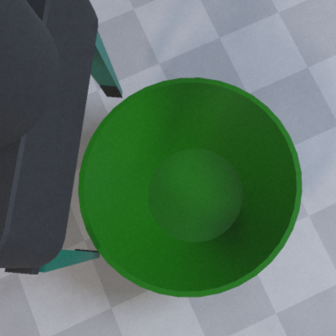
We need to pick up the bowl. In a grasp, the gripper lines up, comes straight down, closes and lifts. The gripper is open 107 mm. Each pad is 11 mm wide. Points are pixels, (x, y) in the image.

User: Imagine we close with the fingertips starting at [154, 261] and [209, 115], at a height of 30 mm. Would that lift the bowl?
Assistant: No.
